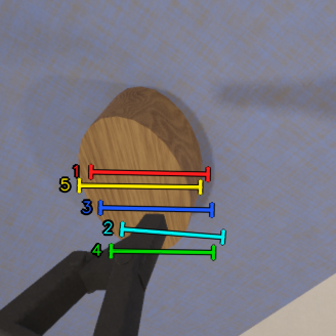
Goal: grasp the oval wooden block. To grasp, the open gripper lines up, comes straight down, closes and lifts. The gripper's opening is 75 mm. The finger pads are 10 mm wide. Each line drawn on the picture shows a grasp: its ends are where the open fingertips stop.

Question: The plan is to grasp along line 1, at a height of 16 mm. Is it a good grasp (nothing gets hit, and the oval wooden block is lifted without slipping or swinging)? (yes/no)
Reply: yes
